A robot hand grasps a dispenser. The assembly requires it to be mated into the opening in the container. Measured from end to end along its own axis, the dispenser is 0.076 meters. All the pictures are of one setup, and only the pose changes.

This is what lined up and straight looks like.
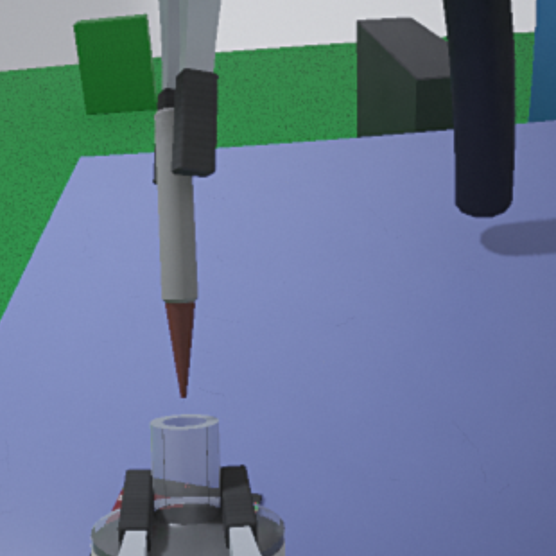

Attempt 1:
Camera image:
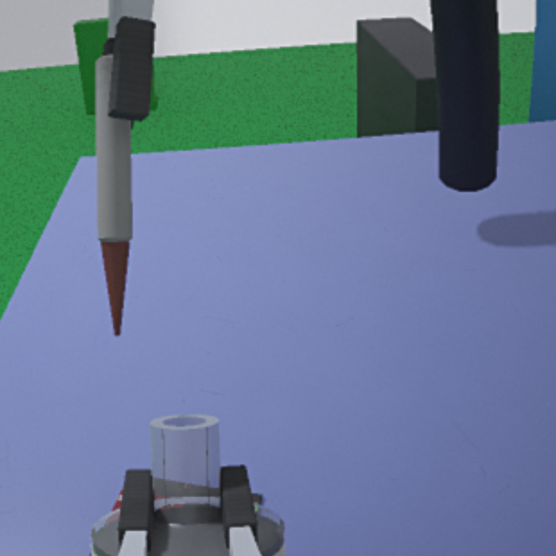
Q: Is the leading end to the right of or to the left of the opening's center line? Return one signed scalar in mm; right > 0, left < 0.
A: -16.5
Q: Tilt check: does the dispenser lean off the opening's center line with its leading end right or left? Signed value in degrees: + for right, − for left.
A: -0.6
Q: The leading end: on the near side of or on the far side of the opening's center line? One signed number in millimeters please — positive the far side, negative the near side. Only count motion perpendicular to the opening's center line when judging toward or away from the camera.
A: 5.2
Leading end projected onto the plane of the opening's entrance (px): (120, 419)

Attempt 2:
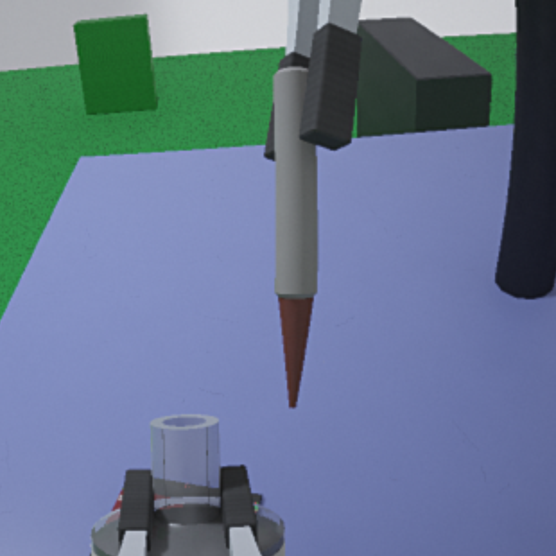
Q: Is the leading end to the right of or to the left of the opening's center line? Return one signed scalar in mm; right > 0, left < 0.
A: 25.7
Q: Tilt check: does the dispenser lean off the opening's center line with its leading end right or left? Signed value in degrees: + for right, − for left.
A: -3.6
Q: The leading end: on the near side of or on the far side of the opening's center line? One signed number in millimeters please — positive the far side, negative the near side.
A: -22.1
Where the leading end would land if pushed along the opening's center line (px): (293, 437)

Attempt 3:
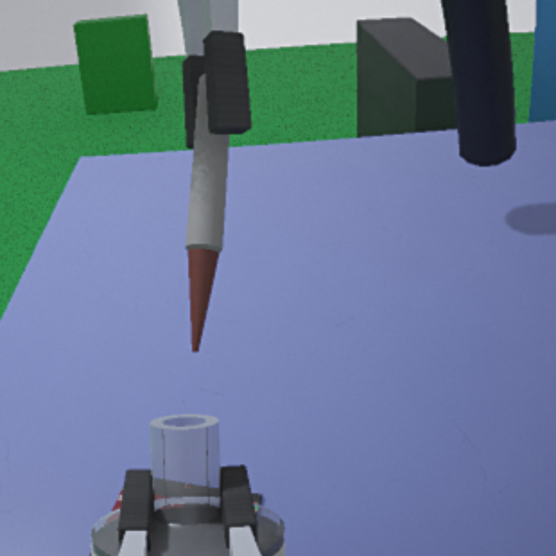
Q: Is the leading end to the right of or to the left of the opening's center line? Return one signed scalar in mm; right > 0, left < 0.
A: 3.2
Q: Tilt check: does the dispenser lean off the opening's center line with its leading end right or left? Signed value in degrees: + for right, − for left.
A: -7.3
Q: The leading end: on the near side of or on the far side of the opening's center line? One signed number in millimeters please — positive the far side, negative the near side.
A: -10.7
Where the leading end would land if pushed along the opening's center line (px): (197, 430)

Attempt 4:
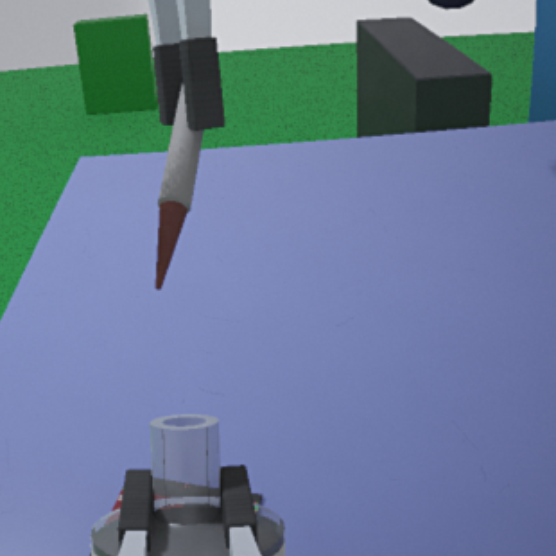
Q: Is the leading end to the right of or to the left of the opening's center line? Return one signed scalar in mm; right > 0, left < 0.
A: -5.4
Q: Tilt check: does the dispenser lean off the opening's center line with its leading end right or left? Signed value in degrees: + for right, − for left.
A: -11.2
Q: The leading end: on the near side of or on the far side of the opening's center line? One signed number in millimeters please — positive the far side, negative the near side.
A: -1.7
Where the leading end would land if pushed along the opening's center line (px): (163, 423)

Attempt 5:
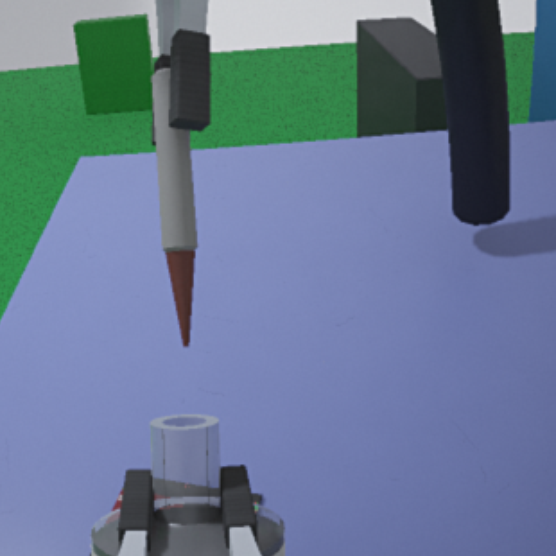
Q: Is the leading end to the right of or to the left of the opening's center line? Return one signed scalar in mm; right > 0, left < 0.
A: 1.2
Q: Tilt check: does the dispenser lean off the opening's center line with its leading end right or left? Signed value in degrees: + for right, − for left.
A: 1.3
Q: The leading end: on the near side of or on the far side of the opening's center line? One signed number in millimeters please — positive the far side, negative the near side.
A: 1.4
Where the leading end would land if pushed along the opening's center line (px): (188, 420)

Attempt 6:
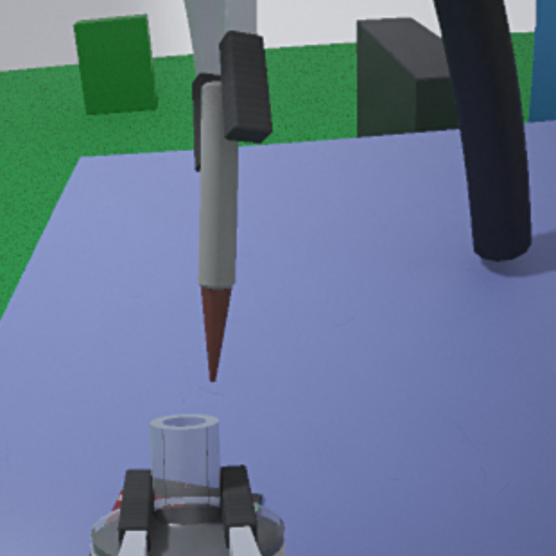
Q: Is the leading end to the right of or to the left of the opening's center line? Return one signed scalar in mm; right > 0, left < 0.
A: 7.5
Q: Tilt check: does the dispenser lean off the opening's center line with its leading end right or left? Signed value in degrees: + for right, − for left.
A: -4.0
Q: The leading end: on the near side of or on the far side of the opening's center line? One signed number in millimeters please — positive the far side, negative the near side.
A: -0.7
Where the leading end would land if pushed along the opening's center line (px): (213, 420)

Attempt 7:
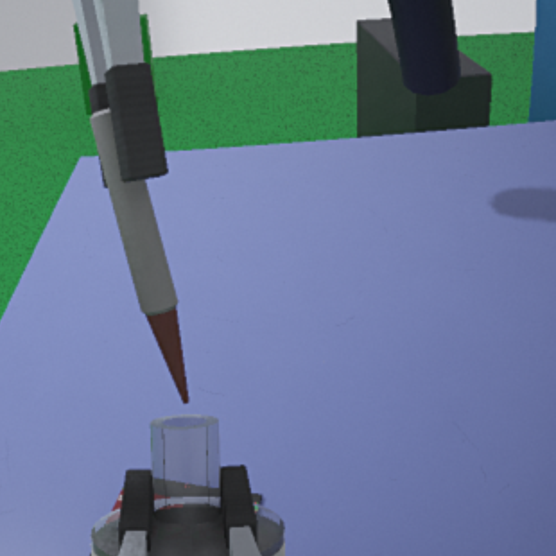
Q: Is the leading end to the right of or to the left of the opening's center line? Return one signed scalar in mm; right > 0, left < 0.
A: 0.7
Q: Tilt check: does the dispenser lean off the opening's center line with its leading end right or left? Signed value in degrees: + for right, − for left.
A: 12.5
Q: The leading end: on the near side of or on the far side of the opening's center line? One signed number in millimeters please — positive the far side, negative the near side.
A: -3.8
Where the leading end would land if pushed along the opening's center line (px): (187, 424)
